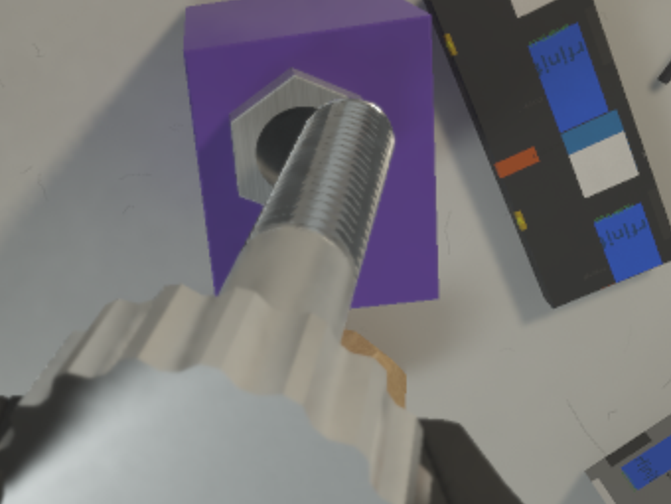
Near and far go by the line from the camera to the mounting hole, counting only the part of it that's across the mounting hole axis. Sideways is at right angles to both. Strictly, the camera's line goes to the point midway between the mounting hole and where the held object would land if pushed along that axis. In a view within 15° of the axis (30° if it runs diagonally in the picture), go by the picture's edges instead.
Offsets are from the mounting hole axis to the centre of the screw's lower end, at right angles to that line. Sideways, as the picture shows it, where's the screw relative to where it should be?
Too far right

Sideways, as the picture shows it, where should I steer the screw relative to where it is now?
Further left

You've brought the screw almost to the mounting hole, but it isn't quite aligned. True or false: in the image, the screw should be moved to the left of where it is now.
True

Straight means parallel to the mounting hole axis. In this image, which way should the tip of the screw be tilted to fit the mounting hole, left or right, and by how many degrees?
Left, 17 degrees

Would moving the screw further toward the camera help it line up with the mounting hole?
No

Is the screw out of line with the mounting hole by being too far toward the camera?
Yes
